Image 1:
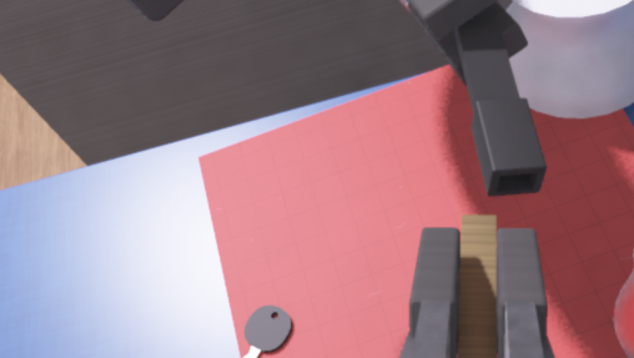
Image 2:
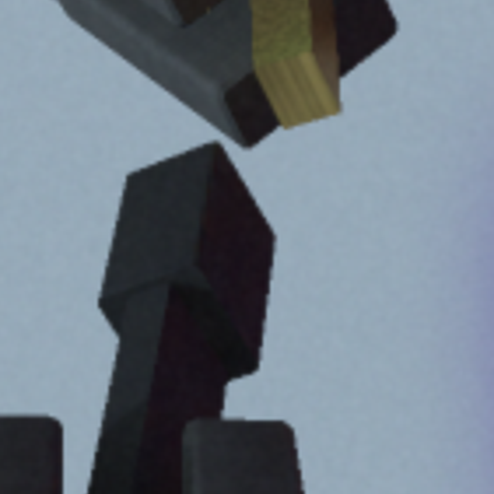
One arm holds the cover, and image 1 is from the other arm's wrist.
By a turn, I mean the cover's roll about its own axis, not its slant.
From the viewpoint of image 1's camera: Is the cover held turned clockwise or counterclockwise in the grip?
Clockwise
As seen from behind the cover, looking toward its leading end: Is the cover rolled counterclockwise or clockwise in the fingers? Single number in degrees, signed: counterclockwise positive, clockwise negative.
29
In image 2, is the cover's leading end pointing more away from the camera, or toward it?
Away
